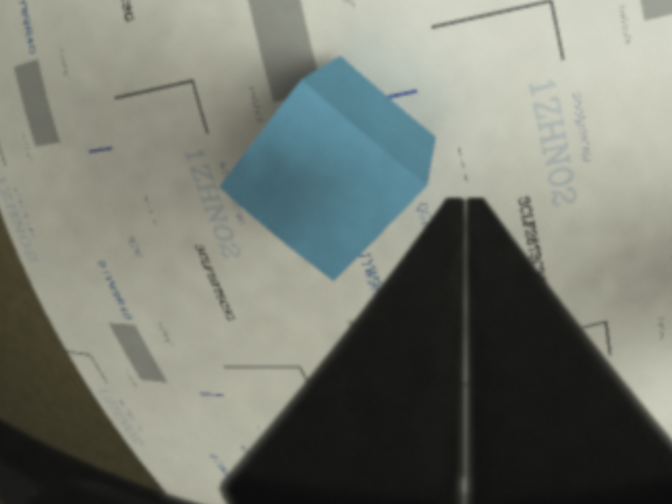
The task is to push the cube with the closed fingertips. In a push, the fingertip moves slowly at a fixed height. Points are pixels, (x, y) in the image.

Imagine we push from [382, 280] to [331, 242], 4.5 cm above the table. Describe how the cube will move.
It slides, and turns clockwise by about 20° (seen from above).
